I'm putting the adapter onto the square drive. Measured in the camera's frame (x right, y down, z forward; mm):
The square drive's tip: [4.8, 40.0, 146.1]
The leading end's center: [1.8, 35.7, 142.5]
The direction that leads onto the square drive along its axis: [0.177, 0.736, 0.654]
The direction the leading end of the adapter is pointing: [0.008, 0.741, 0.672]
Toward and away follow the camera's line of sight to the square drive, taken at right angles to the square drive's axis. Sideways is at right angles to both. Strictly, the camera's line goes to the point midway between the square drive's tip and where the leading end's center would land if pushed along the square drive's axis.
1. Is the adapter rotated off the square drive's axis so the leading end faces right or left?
Left
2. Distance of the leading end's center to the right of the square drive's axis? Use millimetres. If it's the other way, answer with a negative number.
-2
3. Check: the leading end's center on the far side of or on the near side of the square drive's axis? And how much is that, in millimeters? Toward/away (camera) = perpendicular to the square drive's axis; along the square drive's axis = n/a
Far side, 1 mm
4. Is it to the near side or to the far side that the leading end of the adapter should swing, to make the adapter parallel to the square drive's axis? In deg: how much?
Near side, 3°
